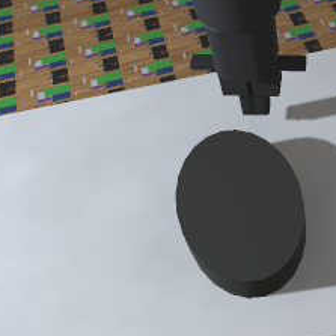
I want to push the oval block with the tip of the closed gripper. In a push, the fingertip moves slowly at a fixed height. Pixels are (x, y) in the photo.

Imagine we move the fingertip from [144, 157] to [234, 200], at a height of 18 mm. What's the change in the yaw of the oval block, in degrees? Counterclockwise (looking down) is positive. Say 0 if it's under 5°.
0
